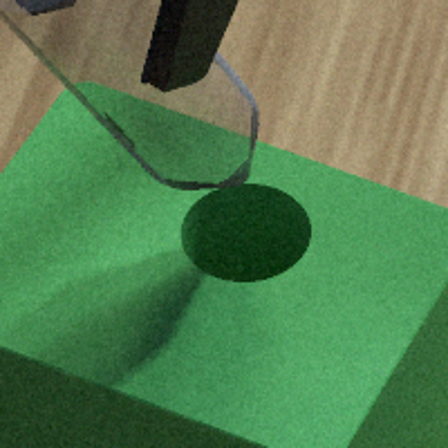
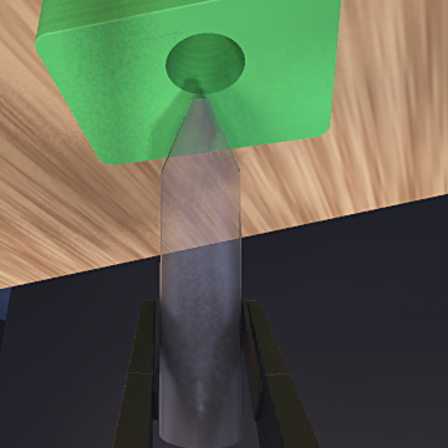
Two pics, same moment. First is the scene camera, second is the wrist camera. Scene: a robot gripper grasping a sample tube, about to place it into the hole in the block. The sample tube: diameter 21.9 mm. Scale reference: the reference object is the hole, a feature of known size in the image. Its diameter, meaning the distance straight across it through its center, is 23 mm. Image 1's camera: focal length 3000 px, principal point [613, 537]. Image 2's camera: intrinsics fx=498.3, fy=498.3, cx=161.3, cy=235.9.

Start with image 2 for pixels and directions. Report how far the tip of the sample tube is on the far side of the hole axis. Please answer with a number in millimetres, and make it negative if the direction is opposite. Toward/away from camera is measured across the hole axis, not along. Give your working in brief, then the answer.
Image 2: tip at [200, 101], hole at [205, 65]
Image 1: tip at [235, 172], hole at [246, 232]
Let g be the gap along the axis, d the offset away from image 2's camera, and s the offset to the right in image 2
s ≈ -1.7 mm
In image 2 it looks 9.3 mm out along the axis: 0.69 g + 0.73 d + 0.01 s = 9.3
In image 1 it looks 10.4 mm out along the axis: 0.66 g - 0.59 d - 0.47 s = 10.4
Solving: g = 14.1 mm, d = -0.5 mm
Answer: -0.5
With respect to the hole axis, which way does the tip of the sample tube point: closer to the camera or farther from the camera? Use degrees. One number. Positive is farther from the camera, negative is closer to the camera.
-25
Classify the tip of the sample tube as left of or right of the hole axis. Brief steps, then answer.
Tip at [200, 101], hole at [205, 65]
Gap along the axis ≈ 14.1 mm
Pushed straight in, it lands at [199, 64]
Its miss has a component of 5.9 px left
Scale that way ≈ 3.47 px/mm
Offset = 5.9 / 3.47 = 1.7 mm
Answer: left
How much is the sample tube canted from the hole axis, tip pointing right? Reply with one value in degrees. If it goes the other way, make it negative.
2
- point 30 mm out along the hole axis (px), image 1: [236, 114]
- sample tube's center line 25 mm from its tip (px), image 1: [185, 116]
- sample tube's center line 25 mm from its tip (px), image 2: [200, 191]
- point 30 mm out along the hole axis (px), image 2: [208, 148]
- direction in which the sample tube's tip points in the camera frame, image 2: [0.01, -1.00, 0.05]
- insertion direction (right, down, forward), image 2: [0.01, -0.88, 0.47]
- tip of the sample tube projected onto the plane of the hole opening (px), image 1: [239, 226]
